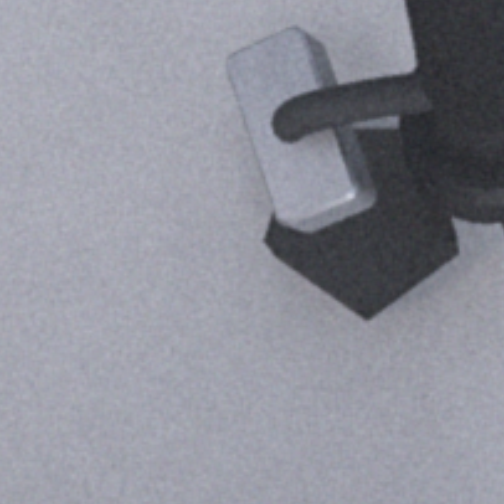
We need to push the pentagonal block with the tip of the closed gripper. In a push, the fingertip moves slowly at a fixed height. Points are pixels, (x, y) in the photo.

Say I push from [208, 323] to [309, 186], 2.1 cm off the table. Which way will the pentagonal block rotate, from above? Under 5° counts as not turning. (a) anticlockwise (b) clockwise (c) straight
b
